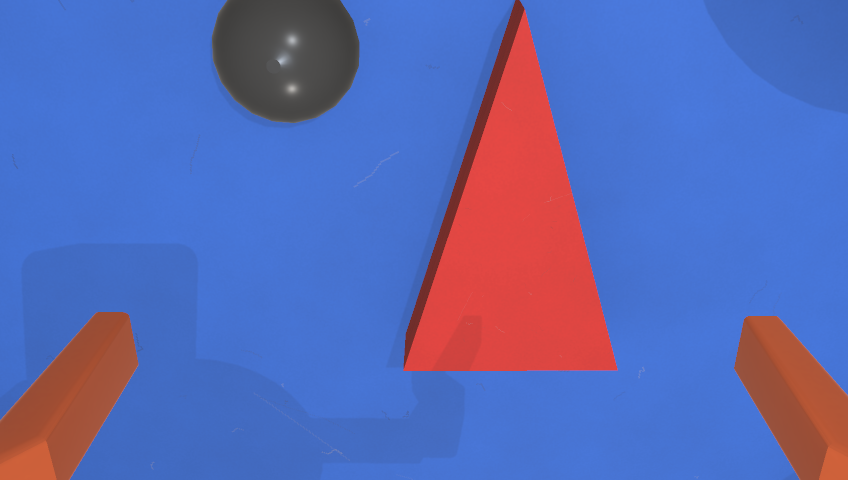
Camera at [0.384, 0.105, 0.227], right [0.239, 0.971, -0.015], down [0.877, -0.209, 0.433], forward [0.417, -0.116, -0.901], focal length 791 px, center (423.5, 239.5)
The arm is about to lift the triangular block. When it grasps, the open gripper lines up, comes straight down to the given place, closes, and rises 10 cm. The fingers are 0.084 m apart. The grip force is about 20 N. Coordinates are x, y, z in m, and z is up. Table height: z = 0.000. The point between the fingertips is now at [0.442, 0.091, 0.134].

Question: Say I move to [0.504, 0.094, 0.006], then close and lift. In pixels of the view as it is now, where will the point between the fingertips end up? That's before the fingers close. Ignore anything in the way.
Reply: [491, 277]

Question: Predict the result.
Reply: It's held firmly, and lifts cleanly.

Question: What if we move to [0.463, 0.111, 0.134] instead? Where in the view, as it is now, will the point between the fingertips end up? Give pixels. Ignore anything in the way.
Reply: [604, 432]

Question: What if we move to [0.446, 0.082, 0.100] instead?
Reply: [395, 263]

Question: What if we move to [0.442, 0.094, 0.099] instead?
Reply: [455, 231]

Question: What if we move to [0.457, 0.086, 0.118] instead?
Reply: [426, 367]

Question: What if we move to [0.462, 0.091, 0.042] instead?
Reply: [454, 209]
